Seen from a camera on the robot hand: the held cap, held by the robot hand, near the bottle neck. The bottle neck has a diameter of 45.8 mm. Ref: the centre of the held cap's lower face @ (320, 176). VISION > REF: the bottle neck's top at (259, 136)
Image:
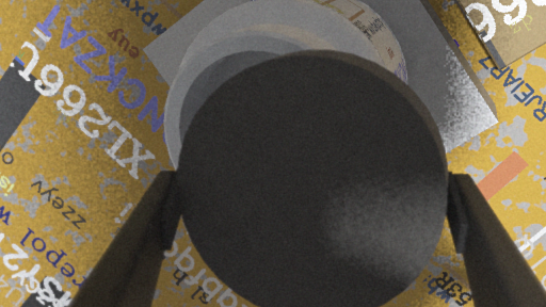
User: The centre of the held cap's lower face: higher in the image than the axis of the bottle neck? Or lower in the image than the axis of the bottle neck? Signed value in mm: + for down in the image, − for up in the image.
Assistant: 4.8
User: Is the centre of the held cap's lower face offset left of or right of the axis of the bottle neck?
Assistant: right
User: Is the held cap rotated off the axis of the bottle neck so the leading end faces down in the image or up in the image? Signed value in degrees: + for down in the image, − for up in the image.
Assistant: 4
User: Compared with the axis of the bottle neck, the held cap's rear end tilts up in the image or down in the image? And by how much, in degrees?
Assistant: up, 4°
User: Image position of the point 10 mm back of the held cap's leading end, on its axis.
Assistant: (310, 189)
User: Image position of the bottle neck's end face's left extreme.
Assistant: (166, 130)
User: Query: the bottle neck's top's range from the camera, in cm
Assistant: 15.4 cm
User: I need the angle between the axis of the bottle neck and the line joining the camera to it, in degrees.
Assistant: 22°
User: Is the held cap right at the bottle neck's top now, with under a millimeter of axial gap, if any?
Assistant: no
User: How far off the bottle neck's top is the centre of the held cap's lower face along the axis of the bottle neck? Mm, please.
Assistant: 10.6 mm
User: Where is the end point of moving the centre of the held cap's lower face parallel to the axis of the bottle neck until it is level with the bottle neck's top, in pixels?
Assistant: (329, 161)
